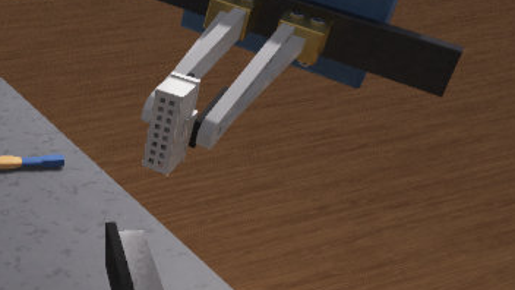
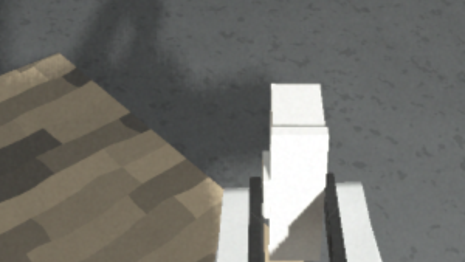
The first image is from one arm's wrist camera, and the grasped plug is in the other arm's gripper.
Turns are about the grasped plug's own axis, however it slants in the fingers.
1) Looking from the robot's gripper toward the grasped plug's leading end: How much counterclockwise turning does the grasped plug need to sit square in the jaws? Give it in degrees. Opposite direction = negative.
4.5
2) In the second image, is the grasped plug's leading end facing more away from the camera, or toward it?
Away
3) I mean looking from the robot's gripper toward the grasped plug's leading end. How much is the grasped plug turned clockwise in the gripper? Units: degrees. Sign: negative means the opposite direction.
4.5
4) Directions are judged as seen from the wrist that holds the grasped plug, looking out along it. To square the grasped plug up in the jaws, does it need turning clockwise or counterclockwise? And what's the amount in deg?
Counterclockwise, 4.5 deg
